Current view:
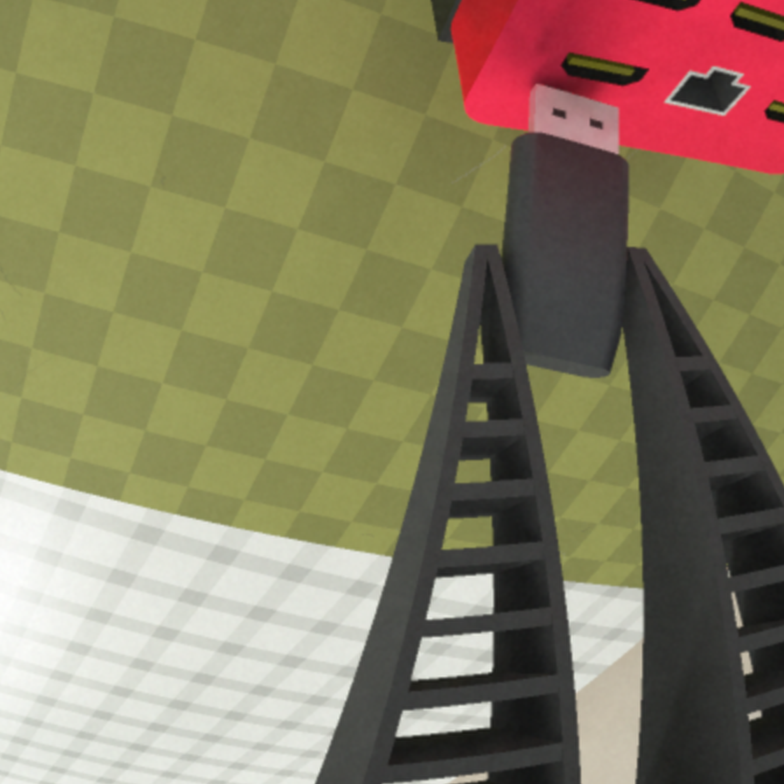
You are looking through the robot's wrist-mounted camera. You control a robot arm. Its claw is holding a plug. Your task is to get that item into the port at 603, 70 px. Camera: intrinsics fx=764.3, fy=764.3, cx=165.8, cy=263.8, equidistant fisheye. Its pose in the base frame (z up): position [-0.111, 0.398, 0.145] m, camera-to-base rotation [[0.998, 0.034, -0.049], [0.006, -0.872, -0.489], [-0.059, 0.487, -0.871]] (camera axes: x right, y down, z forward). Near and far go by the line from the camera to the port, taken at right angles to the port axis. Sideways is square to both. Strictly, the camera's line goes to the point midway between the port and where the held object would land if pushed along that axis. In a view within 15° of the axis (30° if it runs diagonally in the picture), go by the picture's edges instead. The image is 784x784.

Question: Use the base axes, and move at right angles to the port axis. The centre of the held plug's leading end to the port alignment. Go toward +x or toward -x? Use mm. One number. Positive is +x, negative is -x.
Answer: 2.9

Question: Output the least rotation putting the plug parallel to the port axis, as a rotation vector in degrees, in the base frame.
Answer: [-9, 8, 5]

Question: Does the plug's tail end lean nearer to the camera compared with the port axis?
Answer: No

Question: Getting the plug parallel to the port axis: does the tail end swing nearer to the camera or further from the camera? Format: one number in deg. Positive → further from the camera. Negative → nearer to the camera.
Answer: -2

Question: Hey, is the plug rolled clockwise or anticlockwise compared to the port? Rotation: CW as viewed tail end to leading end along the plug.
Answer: Anticlockwise

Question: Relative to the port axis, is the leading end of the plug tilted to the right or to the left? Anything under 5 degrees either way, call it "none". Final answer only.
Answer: Right

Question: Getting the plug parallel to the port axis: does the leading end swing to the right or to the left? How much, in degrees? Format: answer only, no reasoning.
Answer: 13 degrees left

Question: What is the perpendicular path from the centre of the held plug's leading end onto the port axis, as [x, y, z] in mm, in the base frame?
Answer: [2.9, 5.2, 3.8]

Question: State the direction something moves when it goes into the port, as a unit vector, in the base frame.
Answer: [0.03, 0.58, -0.81]

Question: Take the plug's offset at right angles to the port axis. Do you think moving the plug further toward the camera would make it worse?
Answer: No

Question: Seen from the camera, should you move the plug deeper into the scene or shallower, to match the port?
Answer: Shallower

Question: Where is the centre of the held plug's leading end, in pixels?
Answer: (572, 101)

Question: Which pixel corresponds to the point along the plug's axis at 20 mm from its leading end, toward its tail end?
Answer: (568, 221)

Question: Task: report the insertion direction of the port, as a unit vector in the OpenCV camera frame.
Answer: [0.08, -0.90, 0.42]

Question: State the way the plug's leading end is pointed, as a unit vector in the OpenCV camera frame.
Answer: [0.25, -0.93, 0.27]

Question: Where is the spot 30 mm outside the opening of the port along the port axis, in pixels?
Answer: (648, 253)

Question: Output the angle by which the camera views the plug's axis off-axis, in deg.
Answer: 57

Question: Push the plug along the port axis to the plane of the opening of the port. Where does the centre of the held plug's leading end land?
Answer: (570, 94)

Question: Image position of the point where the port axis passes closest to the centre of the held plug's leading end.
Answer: (605, 78)
